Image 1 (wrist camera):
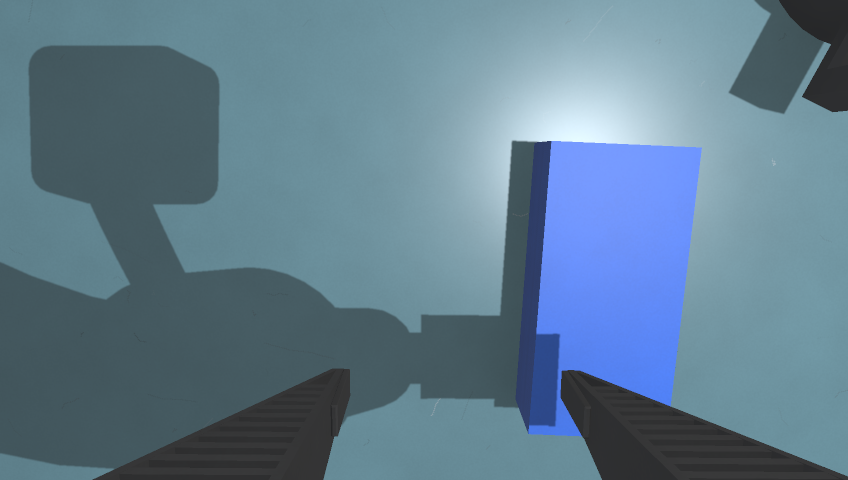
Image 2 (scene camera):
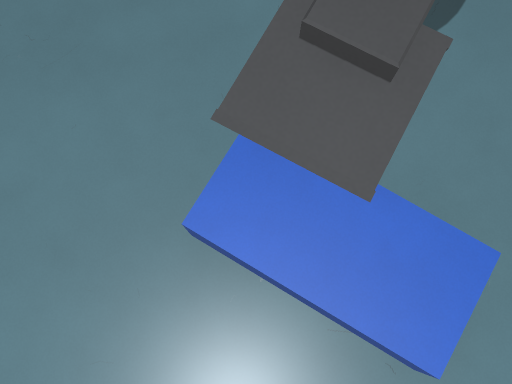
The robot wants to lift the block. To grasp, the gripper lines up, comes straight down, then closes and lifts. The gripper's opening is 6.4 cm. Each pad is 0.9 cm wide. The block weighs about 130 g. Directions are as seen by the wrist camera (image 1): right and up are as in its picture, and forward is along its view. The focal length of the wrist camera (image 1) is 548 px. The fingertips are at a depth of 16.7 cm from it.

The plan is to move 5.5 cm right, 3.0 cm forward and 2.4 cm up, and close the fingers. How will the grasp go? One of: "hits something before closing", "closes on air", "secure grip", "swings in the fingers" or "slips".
secure grip
